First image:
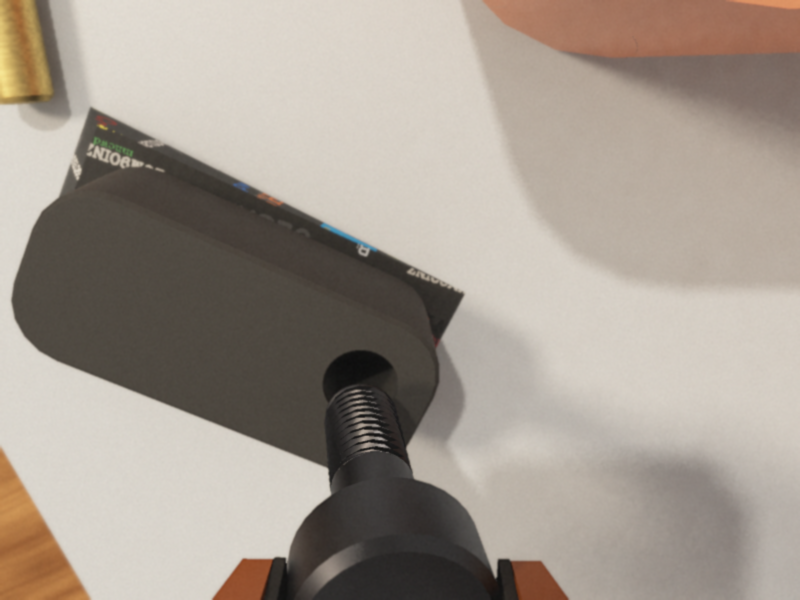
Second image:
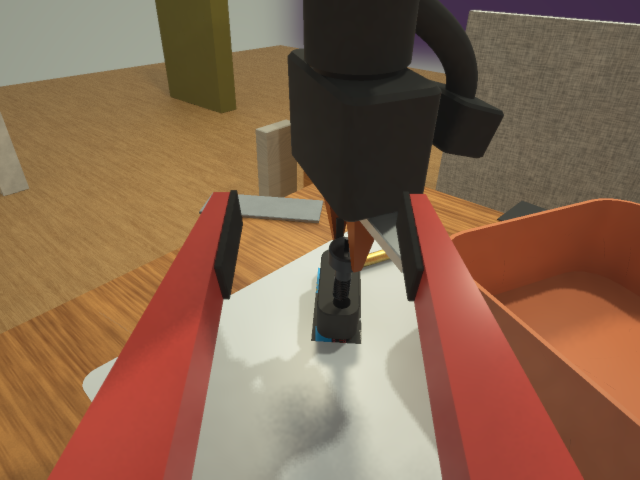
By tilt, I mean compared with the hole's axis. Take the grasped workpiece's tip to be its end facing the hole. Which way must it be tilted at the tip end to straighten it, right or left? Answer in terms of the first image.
right
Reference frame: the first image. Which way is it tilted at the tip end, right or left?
left
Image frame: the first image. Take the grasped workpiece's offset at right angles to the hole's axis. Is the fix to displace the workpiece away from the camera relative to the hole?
No
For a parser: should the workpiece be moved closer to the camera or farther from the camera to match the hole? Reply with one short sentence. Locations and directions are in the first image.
It should be moved closer to the camera.
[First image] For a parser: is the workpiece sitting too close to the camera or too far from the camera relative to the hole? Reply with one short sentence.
It is too far from the camera.
